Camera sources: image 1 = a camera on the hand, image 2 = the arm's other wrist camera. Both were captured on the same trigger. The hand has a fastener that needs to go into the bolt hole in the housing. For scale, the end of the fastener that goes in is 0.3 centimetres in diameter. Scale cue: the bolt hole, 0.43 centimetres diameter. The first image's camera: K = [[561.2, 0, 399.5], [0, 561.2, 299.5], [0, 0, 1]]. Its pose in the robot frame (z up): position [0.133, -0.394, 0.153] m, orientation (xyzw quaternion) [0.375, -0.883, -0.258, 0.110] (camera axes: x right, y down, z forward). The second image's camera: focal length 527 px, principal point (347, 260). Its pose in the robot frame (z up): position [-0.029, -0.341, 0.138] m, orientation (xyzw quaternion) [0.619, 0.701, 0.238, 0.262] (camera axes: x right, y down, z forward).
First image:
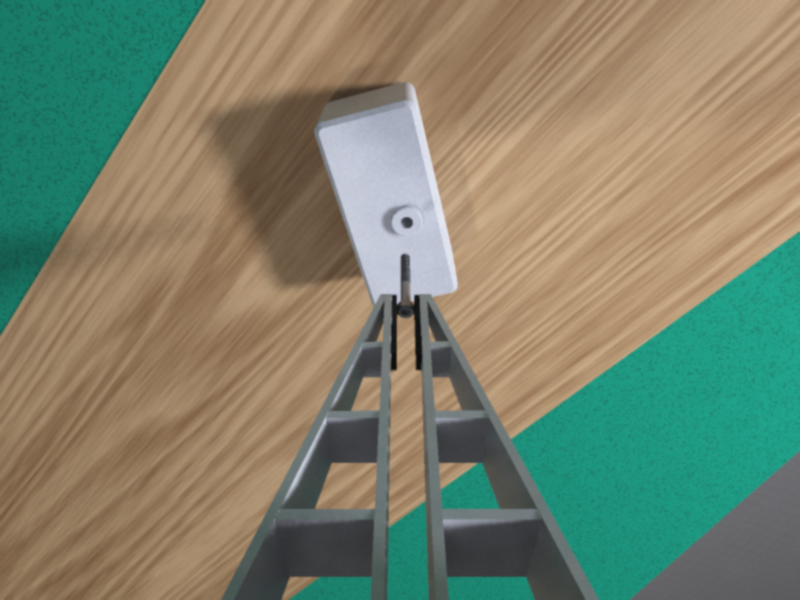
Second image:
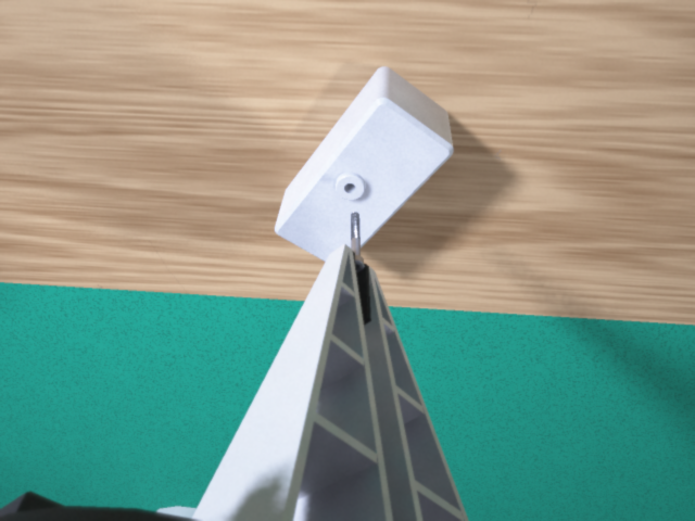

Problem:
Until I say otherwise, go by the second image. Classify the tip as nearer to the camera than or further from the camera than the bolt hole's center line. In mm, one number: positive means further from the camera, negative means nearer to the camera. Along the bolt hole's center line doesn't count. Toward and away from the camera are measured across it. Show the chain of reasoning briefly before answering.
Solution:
The second image: tip at (355, 215), bolt hole at (350, 188)
The first image: tip at (405, 257), bolt hole at (406, 222)
Let g be the gap along the axis, d the offset away from the second image's camera, and s the offset to the right in the second image
s ≈ 2.7 mm
In the second image it looks 8.4 mm out along the axis: 0.55 g + 0.83 d - 0.01 s = 8.4
In the first image it looks 10.4 mm out along the axis: 0.42 g - 0.67 d + 0.62 s = 10.4
Solving: g = 18.0 mm, d = -1.8 mm
So: -1.8
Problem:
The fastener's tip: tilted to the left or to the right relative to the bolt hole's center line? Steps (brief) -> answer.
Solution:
Tip at (355, 215)
20 mm back along its center line: (355, 252)
If it were straight, that would be at (350, 255)
The difference has a component of 4.5 px to the right
At about 3.39 px/mm, that's 4.5 / 3.39 = 1.3 mm
Its tail end leans asin(1.3 / 20) = 4° that way, so its tip points to the left
So: left
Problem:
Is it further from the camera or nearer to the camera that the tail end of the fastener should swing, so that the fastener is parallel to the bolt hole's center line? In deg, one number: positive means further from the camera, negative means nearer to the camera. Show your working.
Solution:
Tip at (355, 215)
20 mm back along its center line: (355, 252)
If it were straight, that would be at (350, 255)
The difference has a component of 3.3 px nearer to the camera
At about 2.57 px/mm, that's 3.3 / 2.57 = 1.3 mm
Its tail end leans asin(1.3 / 20) = 4° that way, so its tip points further from the camera
So: +4
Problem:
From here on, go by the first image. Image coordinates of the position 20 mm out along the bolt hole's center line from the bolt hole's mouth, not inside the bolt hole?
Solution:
(407, 251)
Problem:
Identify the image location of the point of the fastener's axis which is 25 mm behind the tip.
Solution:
(405, 308)
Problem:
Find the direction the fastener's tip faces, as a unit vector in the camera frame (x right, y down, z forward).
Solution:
[0.00, -0.61, 0.79]
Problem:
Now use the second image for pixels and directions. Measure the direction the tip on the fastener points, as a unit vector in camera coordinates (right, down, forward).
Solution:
[0.00, -0.61, 0.79]
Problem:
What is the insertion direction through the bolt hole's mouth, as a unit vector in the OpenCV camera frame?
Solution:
[0.07, -0.66, 0.75]
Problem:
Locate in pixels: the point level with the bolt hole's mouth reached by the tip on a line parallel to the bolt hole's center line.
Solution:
(358, 184)
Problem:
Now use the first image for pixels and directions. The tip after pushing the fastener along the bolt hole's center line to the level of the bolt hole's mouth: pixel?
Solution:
(404, 231)
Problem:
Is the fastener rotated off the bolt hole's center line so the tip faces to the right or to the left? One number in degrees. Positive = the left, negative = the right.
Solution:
0
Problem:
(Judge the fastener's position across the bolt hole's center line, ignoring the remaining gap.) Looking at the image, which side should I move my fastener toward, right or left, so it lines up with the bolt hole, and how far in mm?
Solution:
Right, 0.7 mm
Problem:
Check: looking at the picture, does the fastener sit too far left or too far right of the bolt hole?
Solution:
Too far left
